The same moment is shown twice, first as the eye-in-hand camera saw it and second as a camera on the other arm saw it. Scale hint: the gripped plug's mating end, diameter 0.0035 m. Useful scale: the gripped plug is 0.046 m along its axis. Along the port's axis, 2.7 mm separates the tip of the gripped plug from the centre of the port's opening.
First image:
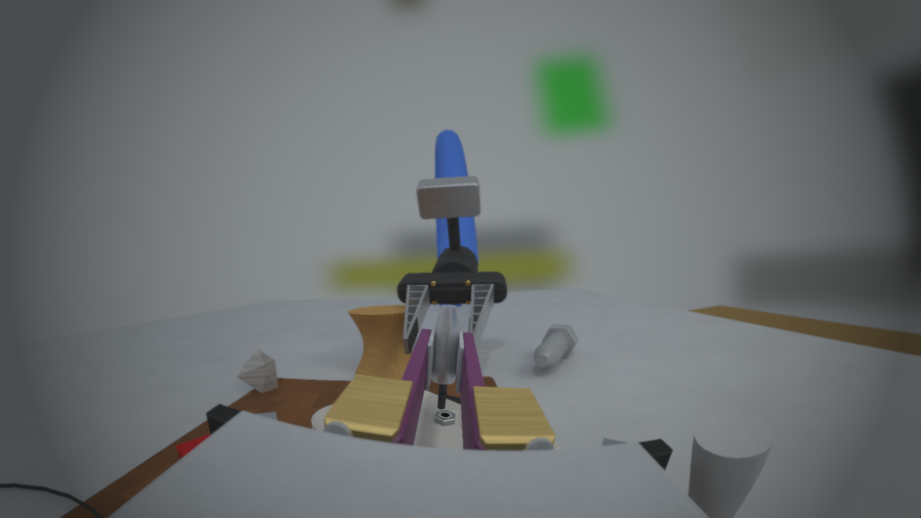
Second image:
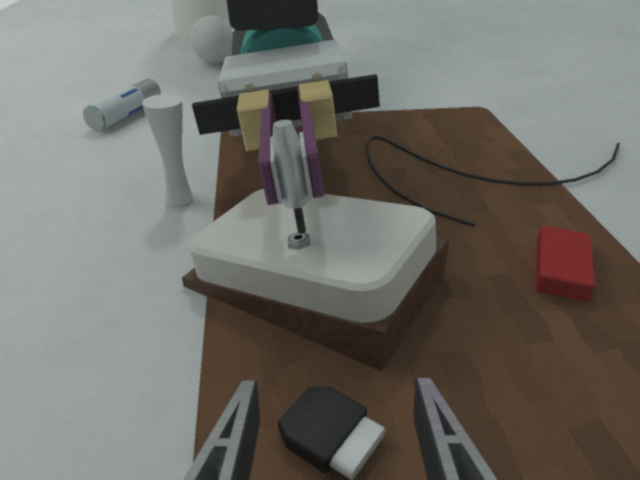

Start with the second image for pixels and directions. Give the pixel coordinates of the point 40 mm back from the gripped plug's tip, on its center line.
[285, 139]
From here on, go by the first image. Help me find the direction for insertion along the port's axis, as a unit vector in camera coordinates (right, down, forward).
[-0.08, 0.99, 0.07]
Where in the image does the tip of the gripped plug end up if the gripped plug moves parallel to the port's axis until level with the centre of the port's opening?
[440, 413]
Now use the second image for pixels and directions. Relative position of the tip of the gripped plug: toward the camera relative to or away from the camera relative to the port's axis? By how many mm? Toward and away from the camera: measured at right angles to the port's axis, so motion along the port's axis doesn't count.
Toward, 1 mm
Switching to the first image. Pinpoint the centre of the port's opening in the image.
[445, 414]
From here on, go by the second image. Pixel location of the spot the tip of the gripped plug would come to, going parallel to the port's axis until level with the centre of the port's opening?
[303, 237]
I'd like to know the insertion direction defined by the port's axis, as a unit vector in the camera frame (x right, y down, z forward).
[0.14, 0.85, 0.50]
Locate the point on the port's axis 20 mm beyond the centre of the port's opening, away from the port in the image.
[290, 193]
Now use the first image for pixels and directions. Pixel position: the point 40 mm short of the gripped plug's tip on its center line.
[447, 321]
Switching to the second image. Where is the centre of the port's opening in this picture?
[298, 237]
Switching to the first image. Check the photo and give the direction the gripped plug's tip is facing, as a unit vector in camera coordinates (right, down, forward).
[-0.08, 1.00, 0.03]
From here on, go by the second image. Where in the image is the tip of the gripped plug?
[302, 232]
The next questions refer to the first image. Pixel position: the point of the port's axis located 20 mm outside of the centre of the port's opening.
[448, 374]
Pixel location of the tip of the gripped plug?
[441, 408]
